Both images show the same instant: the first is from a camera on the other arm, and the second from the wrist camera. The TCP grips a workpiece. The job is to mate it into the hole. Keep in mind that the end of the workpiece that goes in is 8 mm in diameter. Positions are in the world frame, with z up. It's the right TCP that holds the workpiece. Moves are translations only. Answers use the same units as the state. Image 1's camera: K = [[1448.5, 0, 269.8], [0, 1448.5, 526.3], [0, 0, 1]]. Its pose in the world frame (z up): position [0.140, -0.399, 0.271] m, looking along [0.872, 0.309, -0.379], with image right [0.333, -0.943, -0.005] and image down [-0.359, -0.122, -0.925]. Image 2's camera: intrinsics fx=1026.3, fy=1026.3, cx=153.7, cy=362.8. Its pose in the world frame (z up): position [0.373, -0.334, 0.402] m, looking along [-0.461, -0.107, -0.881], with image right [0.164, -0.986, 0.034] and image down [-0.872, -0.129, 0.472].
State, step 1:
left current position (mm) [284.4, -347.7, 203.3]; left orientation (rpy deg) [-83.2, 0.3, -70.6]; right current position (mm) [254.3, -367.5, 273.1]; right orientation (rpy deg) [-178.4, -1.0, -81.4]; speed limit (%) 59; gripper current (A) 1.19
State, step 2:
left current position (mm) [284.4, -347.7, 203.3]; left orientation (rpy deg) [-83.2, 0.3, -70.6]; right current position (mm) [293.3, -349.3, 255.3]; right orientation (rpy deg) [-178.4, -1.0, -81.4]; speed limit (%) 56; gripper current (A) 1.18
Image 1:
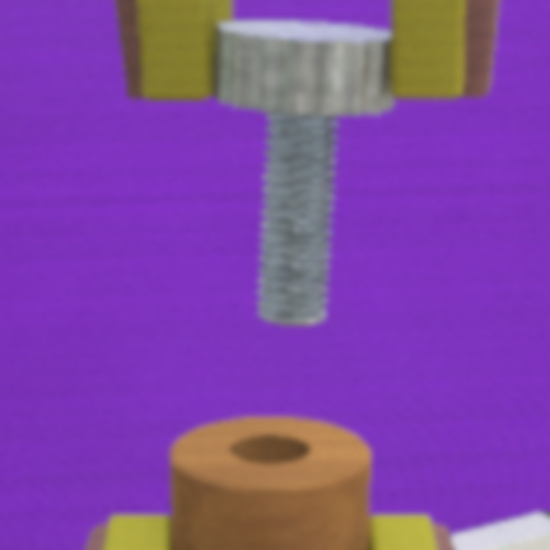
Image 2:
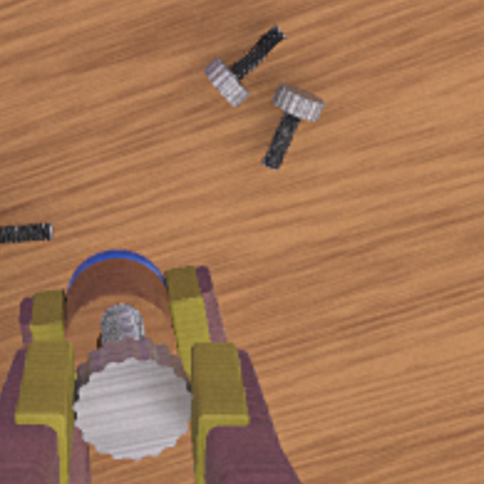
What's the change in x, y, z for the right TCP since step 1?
[39.0, 18.2, -17.8]
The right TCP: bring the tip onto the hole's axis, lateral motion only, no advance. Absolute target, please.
[282.3, -350.6, 255.0]
